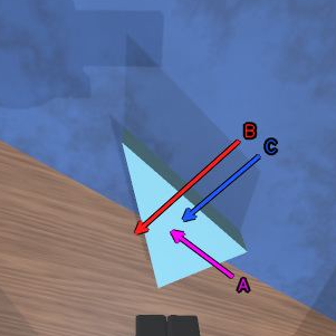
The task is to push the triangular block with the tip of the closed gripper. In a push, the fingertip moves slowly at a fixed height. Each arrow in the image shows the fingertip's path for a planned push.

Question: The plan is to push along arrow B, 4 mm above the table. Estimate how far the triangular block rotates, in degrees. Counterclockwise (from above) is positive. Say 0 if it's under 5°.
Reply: 54
